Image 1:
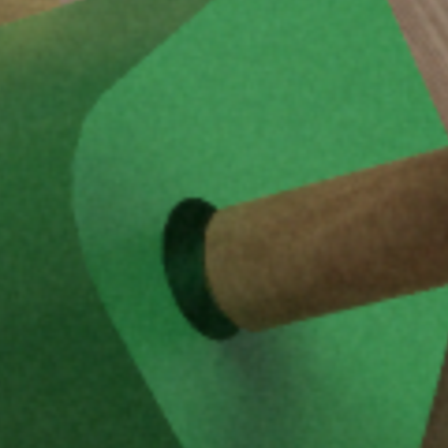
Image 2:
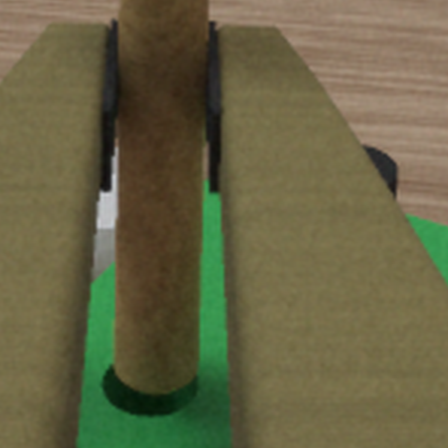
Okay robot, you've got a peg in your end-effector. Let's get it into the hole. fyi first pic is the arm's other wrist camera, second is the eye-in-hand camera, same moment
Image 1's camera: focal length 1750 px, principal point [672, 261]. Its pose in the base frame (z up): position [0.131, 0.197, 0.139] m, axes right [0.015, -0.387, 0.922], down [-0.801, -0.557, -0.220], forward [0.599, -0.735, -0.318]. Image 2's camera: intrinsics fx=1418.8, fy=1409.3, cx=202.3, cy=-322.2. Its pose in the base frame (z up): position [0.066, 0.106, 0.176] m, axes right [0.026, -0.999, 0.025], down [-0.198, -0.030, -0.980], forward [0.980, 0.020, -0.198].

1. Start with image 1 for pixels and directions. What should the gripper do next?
Shift the peg 0.7 mm up in the image. Then push it straight in.
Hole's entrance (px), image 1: [208, 269]
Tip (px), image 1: [229, 272]
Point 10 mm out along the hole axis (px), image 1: [321, 239]
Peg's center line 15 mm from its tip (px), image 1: [403, 227]
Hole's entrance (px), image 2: [150, 382]
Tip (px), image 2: [156, 373]
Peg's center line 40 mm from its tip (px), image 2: [163, 50]
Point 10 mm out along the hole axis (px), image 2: [152, 305]
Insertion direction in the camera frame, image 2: [-0.03, 0.98, 0.20]
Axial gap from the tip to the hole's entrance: 1.5 mm
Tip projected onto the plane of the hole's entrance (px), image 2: [155, 385]
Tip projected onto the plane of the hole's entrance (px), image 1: [212, 277]
